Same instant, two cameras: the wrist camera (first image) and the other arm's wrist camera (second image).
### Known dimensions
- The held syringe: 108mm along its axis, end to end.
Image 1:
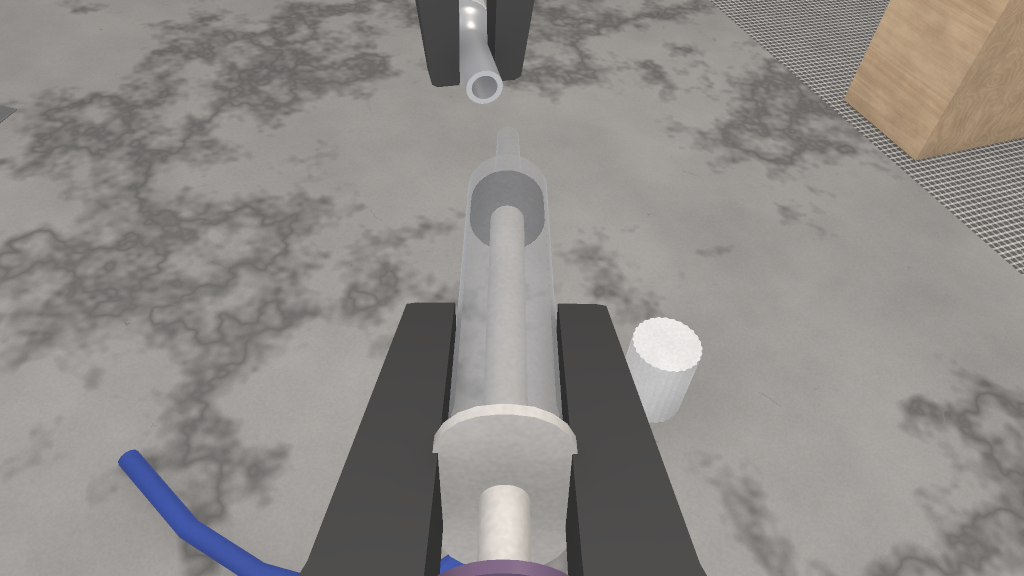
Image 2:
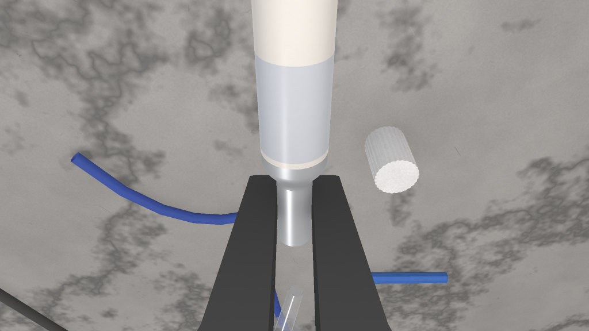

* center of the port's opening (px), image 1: (484, 87)
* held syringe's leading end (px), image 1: (508, 136)
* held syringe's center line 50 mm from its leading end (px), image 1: (506, 278)
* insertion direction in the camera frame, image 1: [-0.22, -0.71, 0.67]
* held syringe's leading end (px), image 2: (296, 290)
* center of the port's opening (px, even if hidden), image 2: (294, 233)
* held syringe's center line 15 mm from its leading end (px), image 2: (285, 322)
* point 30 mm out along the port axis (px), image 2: (294, 297)
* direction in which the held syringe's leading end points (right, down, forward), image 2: [0.22, -0.83, -0.51]
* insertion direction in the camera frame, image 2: [0.00, -0.77, -0.64]
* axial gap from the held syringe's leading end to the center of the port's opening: 23.2 mm
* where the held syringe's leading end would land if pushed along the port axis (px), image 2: (296, 239)
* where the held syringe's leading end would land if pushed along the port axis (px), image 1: (486, 79)

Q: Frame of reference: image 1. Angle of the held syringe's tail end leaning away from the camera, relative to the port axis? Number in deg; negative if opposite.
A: -11.3

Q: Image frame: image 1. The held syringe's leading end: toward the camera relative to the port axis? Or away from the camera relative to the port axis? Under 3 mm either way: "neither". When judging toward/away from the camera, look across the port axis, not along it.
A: neither

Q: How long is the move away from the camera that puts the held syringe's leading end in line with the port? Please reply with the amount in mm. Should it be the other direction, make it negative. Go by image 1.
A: 1.8

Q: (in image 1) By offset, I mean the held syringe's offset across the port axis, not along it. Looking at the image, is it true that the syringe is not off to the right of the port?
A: No

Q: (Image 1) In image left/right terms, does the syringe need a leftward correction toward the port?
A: Yes

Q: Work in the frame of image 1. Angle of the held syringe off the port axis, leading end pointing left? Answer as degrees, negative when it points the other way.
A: -9.8

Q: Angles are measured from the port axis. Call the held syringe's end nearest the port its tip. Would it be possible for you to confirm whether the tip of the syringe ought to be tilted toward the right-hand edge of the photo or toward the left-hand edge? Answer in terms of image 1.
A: It ought to be tilted toward the left-hand edge.
